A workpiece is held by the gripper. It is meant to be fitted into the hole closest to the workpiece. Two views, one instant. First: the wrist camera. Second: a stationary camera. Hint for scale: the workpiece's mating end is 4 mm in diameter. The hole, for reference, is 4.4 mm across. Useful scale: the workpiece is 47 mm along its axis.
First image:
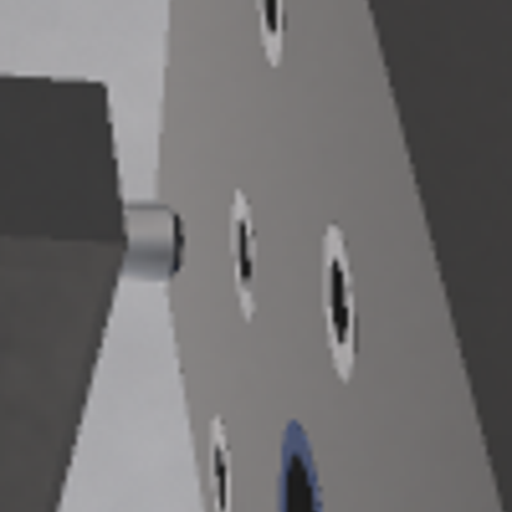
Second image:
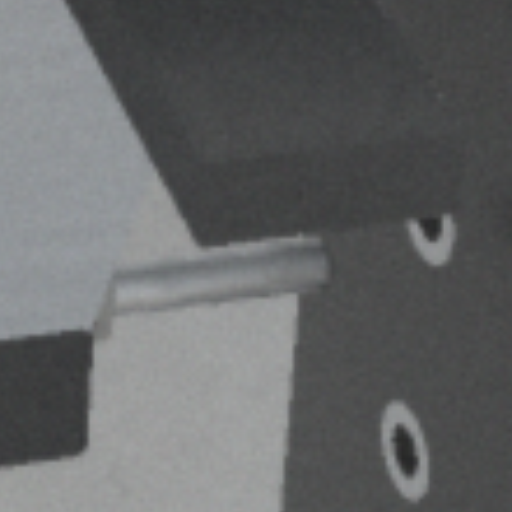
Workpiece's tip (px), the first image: (177, 244)
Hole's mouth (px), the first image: (339, 301)
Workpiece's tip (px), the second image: (326, 262)
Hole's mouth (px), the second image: (429, 214)
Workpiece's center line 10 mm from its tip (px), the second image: (201, 278)
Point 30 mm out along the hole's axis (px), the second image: (66, 288)
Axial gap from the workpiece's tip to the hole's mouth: 8 mm
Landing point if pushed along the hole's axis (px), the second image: (419, 242)
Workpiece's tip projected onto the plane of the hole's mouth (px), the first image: (330, 239)
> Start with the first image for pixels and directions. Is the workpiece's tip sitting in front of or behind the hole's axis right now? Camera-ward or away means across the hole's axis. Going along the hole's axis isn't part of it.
Behind
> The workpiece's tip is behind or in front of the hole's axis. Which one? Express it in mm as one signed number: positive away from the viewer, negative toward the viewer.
1
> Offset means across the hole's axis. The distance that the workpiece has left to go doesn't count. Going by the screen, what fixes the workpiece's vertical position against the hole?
Bring it lower
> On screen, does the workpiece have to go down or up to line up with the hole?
Down
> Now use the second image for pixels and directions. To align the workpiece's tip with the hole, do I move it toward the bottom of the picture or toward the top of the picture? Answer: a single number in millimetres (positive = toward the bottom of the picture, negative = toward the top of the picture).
-2
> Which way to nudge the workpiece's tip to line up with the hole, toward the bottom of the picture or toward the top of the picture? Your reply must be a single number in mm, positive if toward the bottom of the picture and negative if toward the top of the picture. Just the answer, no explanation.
-2
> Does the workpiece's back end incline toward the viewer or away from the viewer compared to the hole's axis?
Away
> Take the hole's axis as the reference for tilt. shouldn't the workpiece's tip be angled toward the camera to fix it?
no
